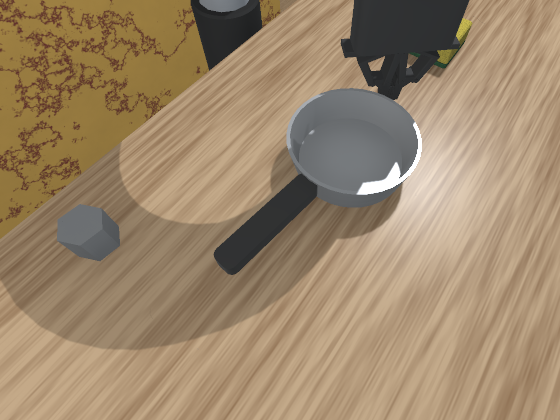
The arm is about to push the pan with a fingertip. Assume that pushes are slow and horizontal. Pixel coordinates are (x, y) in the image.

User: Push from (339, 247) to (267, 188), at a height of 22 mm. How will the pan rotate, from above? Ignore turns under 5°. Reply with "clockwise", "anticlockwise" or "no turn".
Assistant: clockwise
